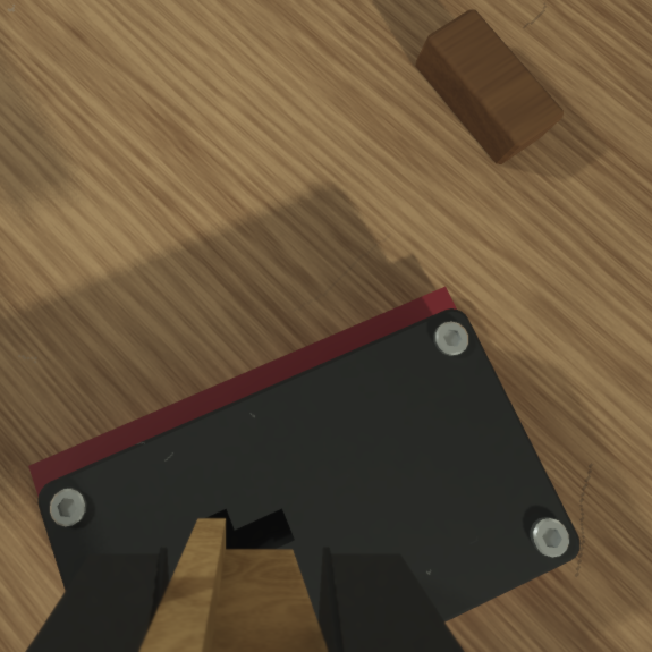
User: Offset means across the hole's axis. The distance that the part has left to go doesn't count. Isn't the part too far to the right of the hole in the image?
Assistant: No
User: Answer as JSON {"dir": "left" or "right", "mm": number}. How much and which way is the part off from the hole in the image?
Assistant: {"dir": "left", "mm": 1.6}
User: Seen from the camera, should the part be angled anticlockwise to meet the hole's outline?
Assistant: Yes
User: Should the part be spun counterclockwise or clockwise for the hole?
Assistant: Counterclockwise
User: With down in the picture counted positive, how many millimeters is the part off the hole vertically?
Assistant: -1.0 mm
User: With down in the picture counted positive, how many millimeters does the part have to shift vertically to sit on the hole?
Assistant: 1.0 mm
